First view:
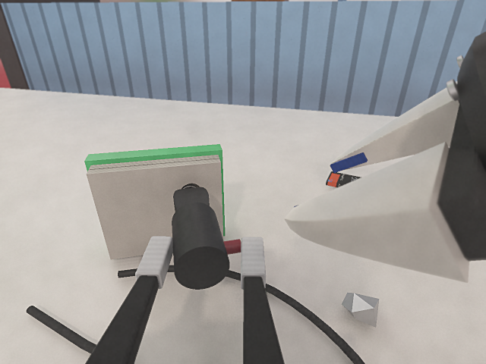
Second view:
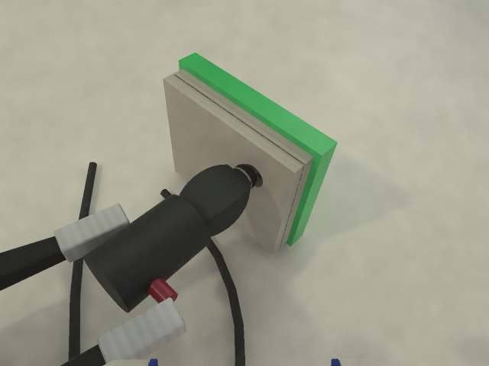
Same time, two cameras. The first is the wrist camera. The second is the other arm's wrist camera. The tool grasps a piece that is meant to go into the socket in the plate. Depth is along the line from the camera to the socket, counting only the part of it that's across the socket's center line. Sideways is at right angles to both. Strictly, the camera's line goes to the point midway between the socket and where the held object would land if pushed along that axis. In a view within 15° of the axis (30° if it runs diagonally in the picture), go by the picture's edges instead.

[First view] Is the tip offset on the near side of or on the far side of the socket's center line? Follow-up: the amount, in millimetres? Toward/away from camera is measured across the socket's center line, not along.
near side, 1.1 mm
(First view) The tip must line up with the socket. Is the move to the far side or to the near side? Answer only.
far side
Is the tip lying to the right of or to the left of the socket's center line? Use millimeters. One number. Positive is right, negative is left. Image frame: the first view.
-1.3
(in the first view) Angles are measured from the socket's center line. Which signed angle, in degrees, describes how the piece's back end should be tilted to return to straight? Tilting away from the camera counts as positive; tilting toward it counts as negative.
+2°
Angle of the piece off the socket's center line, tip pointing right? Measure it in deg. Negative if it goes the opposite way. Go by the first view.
-1
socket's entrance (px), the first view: x=191, y=191
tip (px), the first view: x=189, y=191
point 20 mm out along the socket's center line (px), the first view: x=193, y=209
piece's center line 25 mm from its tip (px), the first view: x=193, y=213
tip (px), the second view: x=248, y=174
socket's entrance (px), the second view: x=252, y=175
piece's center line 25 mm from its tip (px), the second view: x=204, y=208
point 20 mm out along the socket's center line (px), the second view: x=217, y=202
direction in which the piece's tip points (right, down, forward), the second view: [0.67, -0.53, 0.53]
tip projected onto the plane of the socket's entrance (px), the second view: x=250, y=172
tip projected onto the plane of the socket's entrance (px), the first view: x=189, y=190
